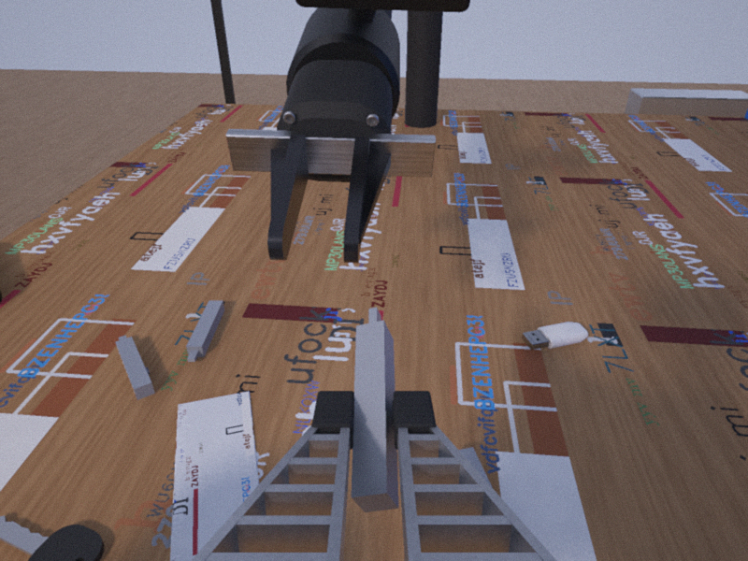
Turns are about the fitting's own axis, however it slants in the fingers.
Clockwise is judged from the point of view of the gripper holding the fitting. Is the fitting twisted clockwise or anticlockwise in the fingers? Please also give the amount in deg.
Anticlockwise, 18 deg

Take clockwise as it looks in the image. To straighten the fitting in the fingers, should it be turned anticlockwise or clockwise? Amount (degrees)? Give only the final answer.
Clockwise, 18 deg
